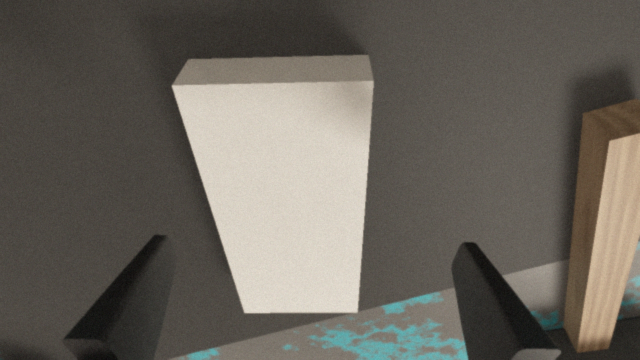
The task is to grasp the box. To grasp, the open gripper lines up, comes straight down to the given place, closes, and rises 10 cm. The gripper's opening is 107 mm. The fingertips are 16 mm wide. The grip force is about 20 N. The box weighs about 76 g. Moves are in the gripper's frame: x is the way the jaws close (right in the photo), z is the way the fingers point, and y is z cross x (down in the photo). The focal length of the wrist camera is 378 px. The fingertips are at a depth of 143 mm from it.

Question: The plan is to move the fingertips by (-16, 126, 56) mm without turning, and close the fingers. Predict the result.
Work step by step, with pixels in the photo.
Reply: Open fingertips: (216, 295) and (366, 298)
Their height above the table: 9 mm
Way in: clear.
The fingers overlap it by 14 mm from their tips.
Width at the pads: 75 mm
Once gripped, the pads press on it head-on.
Weight: about 76 g
Center of mass: (291, 214), 84 mm horizontally from the middle of where it's gripped
The pads can hold that.
Answer: It's held firmly, and lifts cleanly.
